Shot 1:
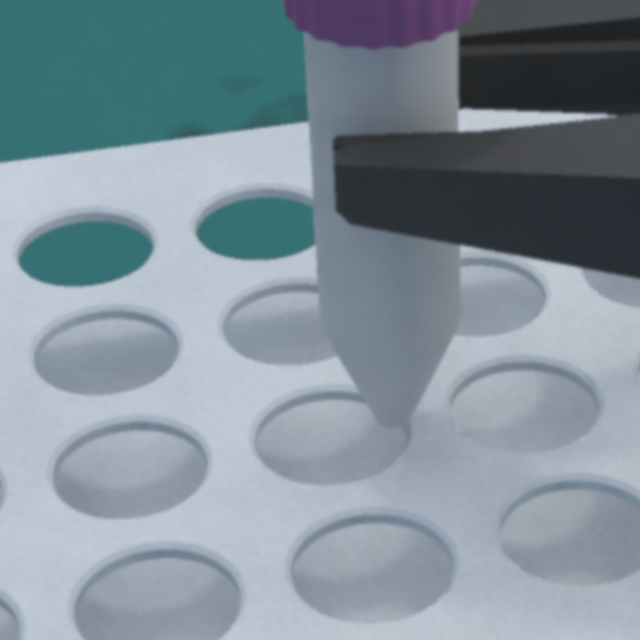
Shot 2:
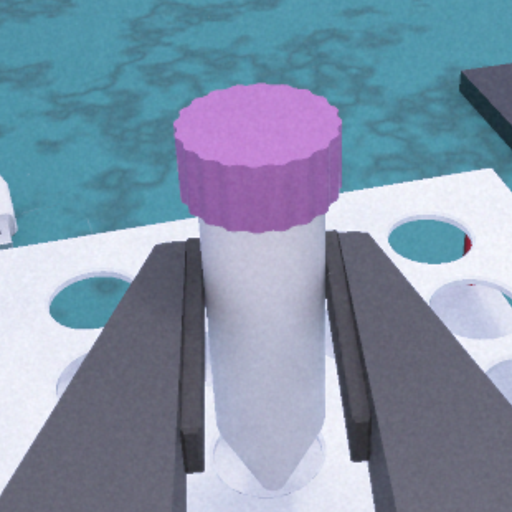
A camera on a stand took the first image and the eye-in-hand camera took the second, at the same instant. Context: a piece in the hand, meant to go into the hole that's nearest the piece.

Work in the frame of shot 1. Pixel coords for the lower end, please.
[393, 417]
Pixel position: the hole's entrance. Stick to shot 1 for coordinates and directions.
[330, 433]
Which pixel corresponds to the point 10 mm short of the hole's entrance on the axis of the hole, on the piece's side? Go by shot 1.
[326, 369]
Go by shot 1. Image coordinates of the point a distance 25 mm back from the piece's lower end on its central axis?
[388, 252]
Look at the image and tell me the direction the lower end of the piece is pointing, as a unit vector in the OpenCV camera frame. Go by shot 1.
[0.01, 0.83, 0.55]
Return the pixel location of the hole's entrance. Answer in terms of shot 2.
[267, 450]
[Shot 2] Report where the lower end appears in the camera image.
[273, 480]
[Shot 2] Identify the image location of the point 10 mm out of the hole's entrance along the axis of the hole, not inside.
[265, 409]
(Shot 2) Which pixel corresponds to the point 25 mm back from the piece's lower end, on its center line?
[268, 370]
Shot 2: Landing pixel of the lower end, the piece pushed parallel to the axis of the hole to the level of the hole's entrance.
[273, 486]
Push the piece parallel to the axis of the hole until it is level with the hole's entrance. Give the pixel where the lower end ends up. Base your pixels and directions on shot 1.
[393, 427]
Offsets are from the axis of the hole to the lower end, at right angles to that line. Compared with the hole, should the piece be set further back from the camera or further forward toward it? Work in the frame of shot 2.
Further back
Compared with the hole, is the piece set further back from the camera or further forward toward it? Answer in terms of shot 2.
Further forward
